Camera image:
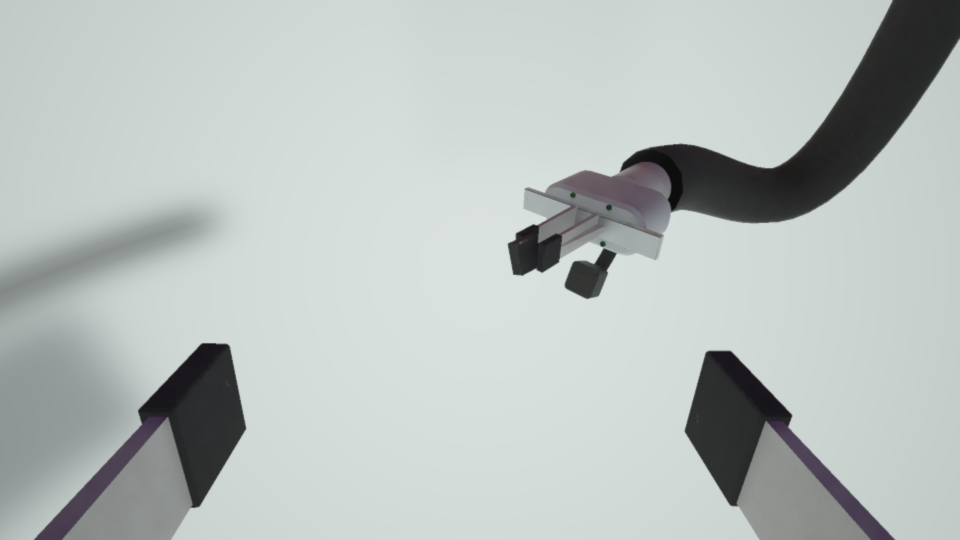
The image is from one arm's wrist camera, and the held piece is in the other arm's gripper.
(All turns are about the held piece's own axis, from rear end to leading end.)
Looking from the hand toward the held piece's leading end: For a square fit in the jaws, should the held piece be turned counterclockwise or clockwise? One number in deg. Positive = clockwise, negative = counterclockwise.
-19.6
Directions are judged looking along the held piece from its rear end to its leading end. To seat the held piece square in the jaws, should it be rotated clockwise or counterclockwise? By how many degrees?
19.6 degrees counterclockwise
